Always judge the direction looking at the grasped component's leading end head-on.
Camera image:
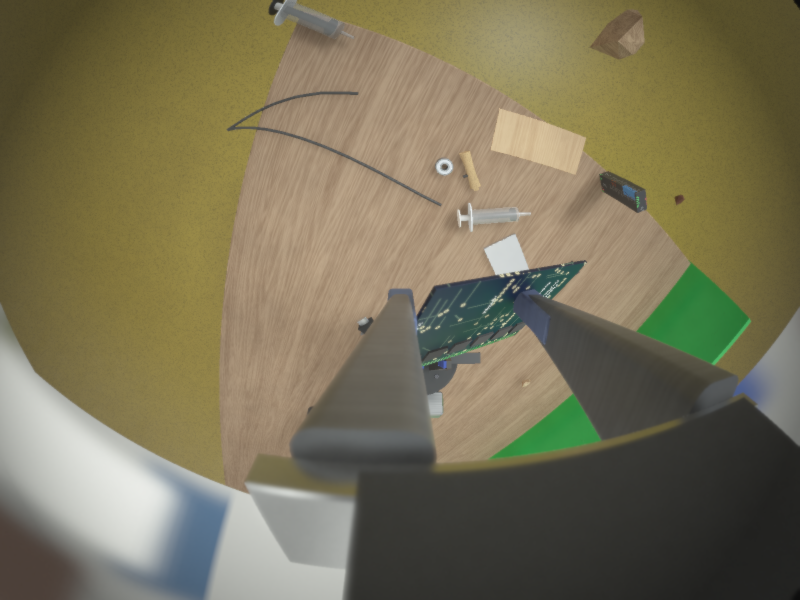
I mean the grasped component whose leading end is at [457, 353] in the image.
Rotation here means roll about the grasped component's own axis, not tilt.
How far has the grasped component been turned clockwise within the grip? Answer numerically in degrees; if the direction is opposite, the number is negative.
23

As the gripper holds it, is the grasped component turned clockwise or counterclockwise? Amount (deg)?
Clockwise, 23°
